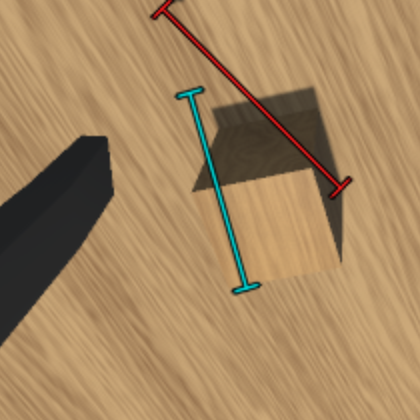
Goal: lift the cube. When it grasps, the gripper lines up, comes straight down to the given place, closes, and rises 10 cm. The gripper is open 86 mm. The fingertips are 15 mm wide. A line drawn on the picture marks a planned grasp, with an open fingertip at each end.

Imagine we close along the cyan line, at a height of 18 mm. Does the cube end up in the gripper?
Yes
